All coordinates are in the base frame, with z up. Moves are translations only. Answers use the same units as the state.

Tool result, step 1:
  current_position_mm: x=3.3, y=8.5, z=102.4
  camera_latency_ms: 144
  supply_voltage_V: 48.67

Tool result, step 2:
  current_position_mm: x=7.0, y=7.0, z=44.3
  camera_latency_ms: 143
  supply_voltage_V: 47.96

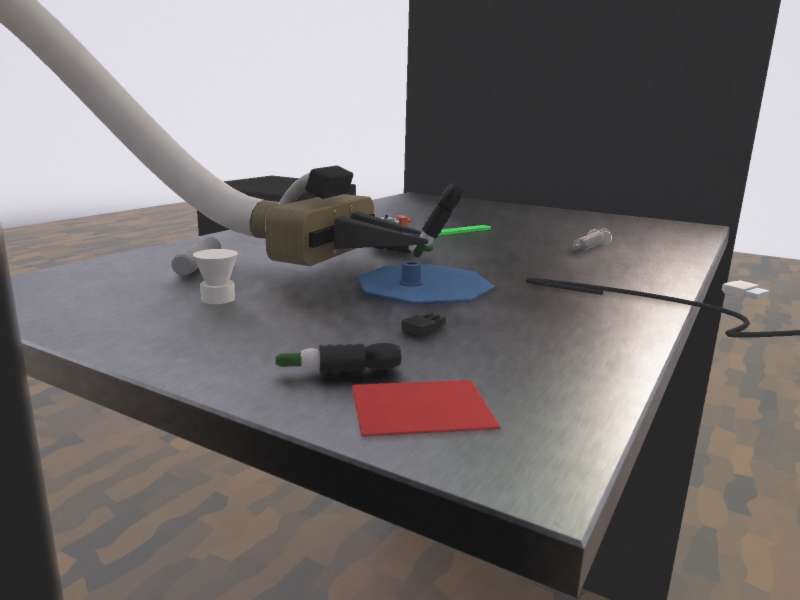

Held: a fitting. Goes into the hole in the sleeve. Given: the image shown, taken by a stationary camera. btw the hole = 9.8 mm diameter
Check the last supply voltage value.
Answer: 47.96 V

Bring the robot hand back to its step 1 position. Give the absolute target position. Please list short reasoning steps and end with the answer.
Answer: Now at x=7.0, y=7.0, z=44.3
Move by x=-3.7, y=1.5, z=58.1
x: 7.0 - 3.7 = 3.3
y: 7.0 + 1.5 = 8.5
z: 44.3 + 58.1 = 102.4
Answer: x=3.3, y=8.5, z=102.4
